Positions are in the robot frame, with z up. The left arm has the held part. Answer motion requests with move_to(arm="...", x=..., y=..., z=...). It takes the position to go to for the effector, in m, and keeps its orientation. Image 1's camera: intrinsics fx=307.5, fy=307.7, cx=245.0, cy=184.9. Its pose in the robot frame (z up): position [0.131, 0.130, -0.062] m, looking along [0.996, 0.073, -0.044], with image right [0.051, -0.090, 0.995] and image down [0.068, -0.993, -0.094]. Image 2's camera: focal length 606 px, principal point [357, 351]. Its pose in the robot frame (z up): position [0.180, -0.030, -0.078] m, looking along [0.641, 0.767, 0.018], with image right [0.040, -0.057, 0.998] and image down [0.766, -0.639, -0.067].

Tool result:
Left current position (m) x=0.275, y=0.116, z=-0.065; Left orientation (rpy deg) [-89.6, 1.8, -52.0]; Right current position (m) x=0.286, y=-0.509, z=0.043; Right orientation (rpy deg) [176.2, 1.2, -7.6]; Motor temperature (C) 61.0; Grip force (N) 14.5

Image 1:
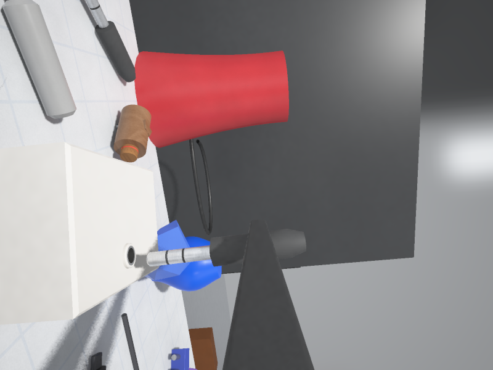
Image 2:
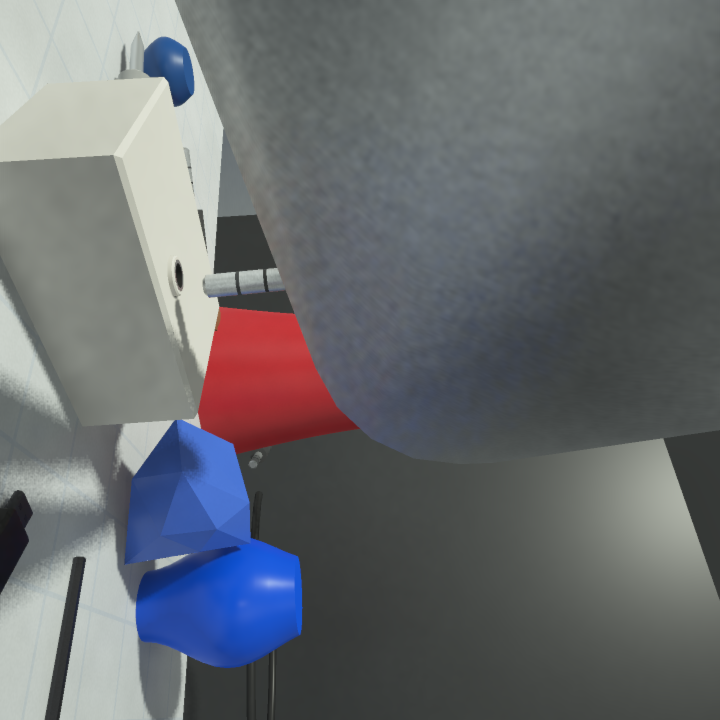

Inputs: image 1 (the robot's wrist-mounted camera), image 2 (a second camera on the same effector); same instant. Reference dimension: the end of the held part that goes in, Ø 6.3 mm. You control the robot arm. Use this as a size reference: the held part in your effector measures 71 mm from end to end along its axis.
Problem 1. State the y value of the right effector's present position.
-0.509

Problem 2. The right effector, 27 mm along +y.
move_to(arm="right", x=0.286, y=-0.482, z=0.043)
